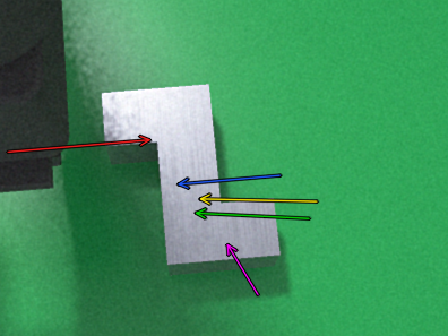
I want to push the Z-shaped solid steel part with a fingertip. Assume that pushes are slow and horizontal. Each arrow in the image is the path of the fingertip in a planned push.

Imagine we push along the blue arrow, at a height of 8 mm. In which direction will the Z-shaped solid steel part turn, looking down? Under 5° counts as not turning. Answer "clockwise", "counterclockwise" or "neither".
neither
